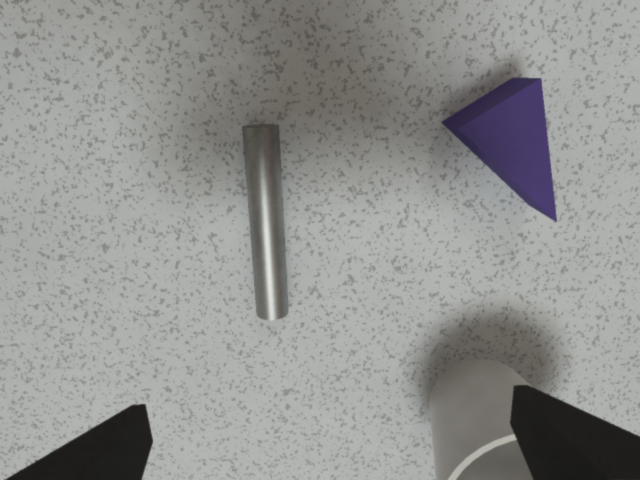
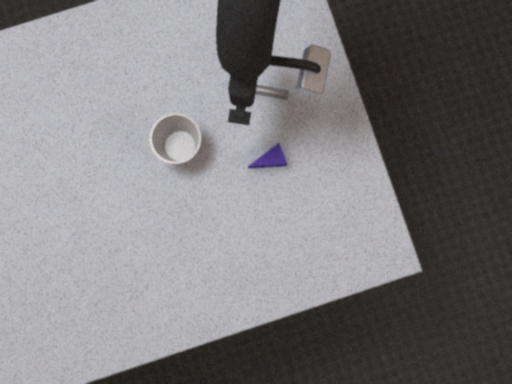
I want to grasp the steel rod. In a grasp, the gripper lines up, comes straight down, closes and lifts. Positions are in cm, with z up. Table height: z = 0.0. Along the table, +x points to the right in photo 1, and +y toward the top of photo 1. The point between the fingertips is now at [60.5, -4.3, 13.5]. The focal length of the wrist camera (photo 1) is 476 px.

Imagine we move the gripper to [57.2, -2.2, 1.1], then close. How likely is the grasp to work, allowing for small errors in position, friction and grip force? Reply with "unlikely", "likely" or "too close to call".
too close to call
